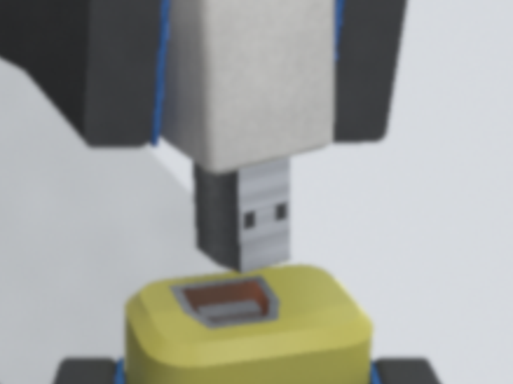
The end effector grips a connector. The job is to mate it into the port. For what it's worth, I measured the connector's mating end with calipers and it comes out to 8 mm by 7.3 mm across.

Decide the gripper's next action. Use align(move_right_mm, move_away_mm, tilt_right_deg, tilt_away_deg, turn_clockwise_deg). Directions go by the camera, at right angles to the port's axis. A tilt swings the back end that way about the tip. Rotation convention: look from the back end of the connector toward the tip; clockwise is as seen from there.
align(-1.7, 2.4, 4, 0, 11)
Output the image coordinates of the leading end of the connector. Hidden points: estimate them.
(248, 254)
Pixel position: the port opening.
(229, 302)
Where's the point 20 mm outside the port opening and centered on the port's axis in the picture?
(236, 122)
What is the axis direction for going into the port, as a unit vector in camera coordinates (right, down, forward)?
[-0.01, 0.89, 0.45]
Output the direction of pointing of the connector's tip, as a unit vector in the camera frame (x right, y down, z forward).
[0.05, 0.89, 0.45]
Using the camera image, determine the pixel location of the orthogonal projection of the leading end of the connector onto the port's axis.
(231, 243)
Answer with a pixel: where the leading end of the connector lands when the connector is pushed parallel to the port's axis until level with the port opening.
(245, 314)
